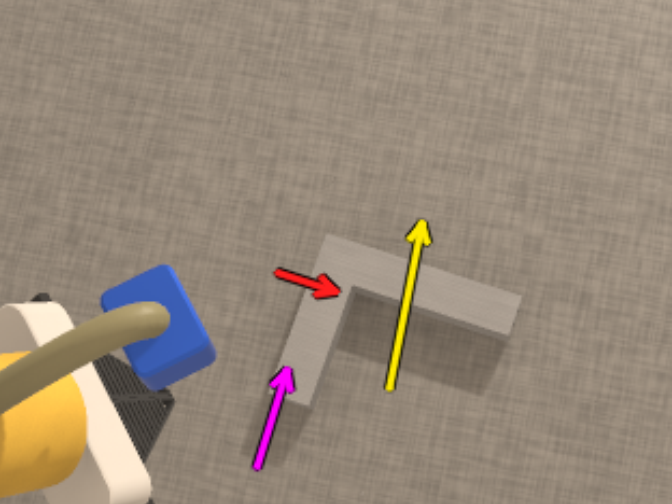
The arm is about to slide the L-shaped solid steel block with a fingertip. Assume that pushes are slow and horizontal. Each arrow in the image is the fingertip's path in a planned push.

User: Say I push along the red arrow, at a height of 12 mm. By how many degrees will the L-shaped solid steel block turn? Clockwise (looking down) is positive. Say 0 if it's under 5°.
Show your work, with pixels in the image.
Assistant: The push goes from (277, 272) to (335, 291).
In the image, it goes mostly right.
The center of mass is at (377, 308).
The push's line passes through the center of mass.
Pushing right, through the center of mass, slides it with almost no turn.
Answer: 0
